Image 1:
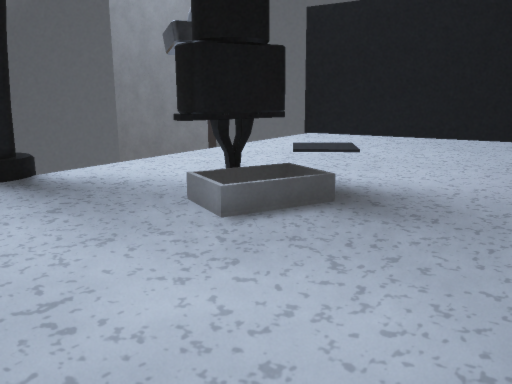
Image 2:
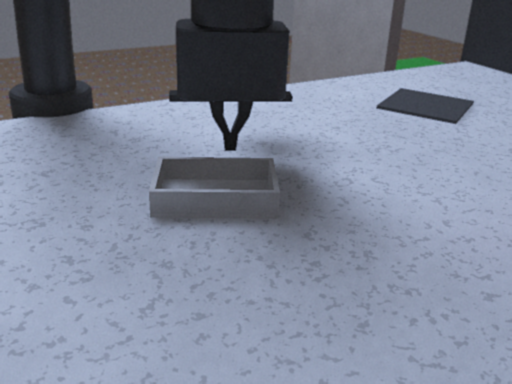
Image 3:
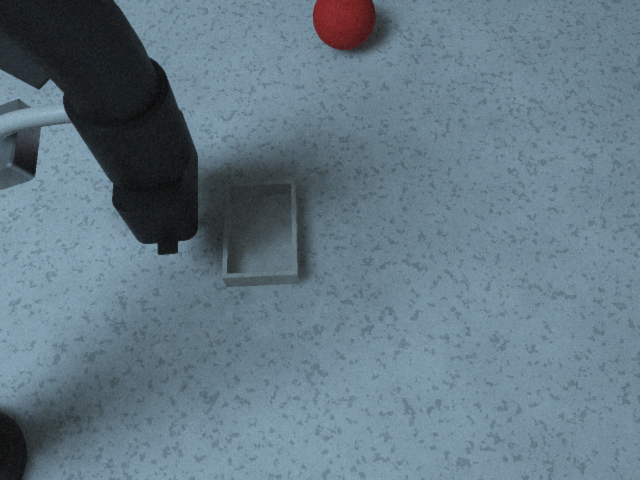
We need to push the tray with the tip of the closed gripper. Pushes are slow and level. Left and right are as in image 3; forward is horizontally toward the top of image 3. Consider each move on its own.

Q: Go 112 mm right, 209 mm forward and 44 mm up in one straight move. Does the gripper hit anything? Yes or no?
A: No

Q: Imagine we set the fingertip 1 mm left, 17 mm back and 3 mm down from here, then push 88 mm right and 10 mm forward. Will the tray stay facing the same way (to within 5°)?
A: Yes

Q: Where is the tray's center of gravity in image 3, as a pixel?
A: (261, 233)

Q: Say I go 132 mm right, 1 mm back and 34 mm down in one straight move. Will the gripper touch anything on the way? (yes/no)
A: yes

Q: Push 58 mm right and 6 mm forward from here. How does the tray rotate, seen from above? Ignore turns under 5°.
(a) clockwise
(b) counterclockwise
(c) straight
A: a

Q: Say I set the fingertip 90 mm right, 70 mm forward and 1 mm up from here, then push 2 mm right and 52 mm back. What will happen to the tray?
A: It slides, and turns clockwise by about 10° (seen from above).
